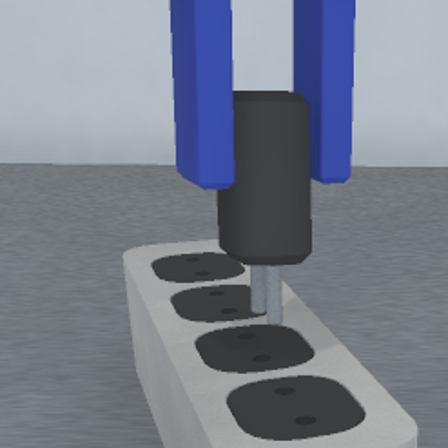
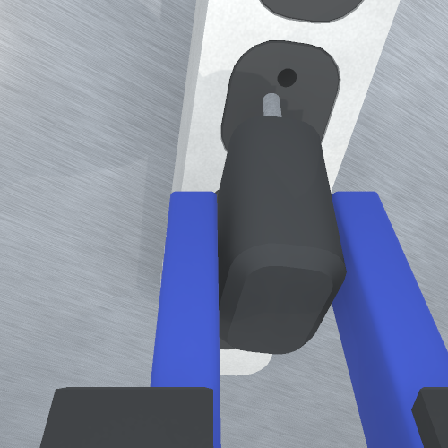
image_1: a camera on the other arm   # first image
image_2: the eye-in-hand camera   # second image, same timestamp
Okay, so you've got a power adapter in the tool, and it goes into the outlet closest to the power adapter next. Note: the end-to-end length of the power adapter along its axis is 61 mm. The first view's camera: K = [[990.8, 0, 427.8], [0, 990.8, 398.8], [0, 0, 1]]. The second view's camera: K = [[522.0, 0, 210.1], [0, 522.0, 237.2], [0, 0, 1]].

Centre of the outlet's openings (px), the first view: (253, 346)
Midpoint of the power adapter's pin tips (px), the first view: (266, 318)
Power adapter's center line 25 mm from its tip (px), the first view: (263, 229)
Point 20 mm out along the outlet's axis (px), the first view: (249, 278)
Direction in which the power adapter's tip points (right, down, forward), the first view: [-0.01, 0.96, 0.26]
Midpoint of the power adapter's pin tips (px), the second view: (262, 129)
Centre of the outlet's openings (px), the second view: (278, 110)
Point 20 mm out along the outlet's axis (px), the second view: (290, 145)
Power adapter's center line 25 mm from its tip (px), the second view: (267, 189)
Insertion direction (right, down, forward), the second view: [-0.05, -0.64, 0.77]
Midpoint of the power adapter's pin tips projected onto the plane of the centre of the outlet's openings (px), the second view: (259, 117)
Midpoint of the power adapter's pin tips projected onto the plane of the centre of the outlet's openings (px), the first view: (268, 341)
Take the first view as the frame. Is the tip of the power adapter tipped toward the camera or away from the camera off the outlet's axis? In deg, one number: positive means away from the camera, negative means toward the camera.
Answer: -8
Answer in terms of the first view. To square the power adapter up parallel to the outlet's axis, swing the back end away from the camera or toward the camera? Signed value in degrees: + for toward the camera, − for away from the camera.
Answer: 8
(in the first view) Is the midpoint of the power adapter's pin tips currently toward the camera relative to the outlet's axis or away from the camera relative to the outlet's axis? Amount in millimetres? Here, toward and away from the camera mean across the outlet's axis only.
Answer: Away, 4 mm
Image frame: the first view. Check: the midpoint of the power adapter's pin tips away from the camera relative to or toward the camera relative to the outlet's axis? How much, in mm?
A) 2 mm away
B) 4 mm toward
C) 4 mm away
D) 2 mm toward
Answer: C
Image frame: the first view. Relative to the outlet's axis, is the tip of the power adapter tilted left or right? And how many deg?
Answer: Left, 1°
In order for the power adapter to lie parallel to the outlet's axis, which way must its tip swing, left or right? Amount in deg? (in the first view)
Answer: Right, 1°
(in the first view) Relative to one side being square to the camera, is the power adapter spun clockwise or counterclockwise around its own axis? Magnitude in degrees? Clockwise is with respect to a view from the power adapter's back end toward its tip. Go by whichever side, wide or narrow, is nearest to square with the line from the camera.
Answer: Counterclockwise, 13°
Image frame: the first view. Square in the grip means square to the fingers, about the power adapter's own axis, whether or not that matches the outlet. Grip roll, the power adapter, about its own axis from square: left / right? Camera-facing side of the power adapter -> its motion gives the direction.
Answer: Left
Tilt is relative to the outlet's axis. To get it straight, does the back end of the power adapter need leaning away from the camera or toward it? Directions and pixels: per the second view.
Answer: Toward the camera
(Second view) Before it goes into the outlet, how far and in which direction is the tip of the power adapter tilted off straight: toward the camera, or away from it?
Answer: 5° toward the camera
